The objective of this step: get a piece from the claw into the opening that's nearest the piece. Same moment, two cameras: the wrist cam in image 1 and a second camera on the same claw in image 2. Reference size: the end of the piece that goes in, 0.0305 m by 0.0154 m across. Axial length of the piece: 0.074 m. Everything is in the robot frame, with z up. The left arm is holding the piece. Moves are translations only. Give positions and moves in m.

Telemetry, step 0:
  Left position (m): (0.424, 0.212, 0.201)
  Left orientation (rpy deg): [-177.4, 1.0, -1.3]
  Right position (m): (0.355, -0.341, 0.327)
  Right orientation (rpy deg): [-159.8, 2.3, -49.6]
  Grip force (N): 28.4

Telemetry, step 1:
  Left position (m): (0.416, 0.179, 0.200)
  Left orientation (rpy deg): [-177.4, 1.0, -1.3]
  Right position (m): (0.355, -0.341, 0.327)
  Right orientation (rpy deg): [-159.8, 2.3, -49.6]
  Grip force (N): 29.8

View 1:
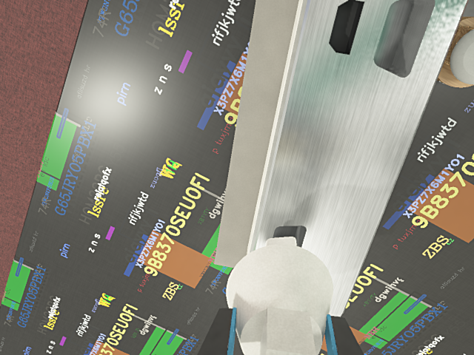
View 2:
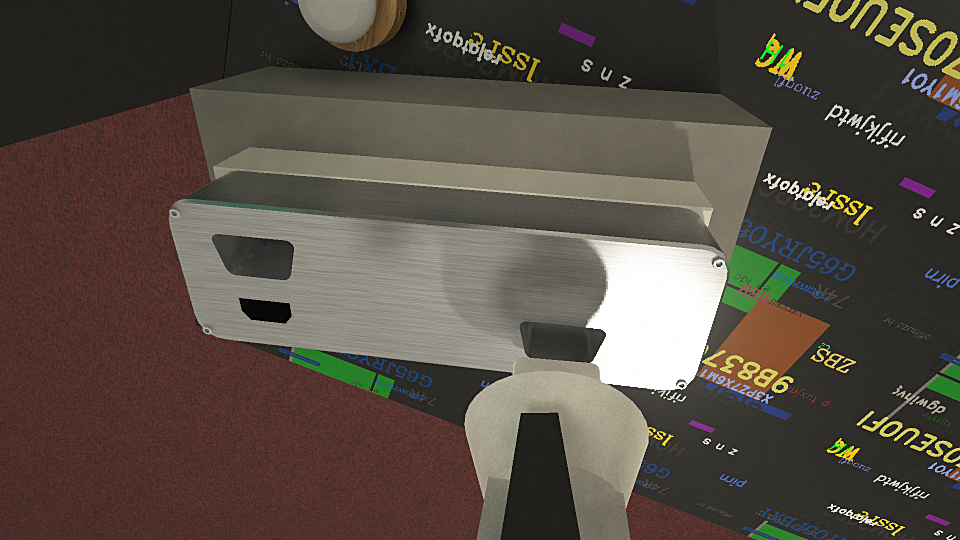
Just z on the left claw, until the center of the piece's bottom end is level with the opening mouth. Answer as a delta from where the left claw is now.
(0.000, 0.000, -0.013)

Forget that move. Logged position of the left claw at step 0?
(0.424, 0.212, 0.201)
